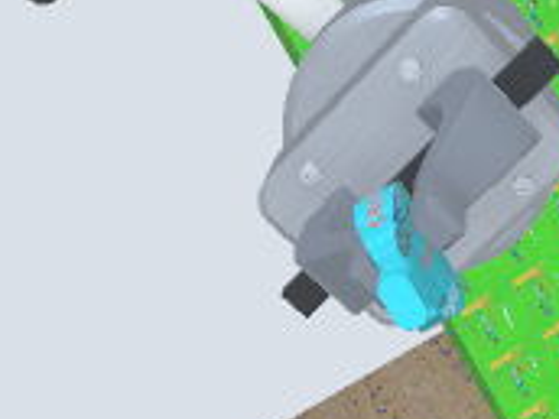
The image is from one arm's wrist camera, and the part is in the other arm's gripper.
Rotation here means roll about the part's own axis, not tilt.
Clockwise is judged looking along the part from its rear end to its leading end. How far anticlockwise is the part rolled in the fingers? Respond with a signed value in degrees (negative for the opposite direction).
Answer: 15
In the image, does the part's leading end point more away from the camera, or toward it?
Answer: toward
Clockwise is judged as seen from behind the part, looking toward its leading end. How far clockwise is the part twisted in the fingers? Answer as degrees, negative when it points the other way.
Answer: -15
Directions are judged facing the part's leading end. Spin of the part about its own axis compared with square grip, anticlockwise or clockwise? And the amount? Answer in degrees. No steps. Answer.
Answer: 15° clockwise
